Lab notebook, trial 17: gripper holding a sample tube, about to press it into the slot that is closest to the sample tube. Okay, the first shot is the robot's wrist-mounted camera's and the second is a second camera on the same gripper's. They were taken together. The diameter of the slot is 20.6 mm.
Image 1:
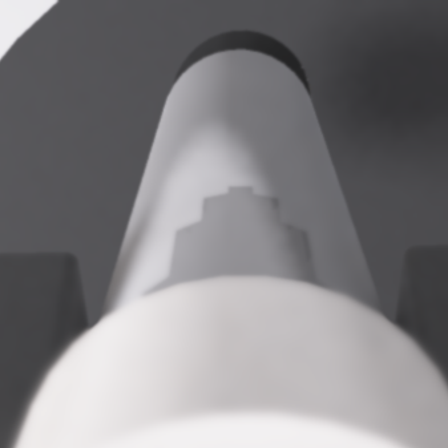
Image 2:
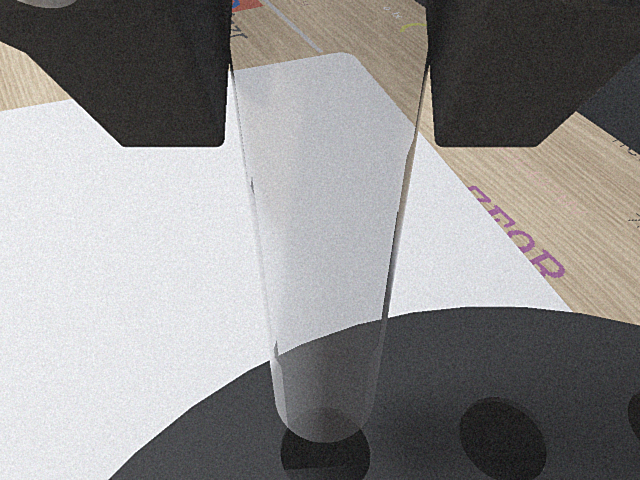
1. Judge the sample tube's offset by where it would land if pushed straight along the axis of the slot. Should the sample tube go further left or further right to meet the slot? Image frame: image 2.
right

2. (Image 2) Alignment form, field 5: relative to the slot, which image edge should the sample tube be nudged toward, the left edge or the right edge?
Right edge

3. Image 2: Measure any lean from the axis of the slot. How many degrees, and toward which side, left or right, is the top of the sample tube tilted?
2 degrees, left

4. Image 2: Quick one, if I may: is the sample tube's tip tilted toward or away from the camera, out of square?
Away

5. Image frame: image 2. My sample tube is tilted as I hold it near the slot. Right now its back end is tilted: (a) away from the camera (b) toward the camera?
b

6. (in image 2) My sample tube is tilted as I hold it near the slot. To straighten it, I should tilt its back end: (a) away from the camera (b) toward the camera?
a
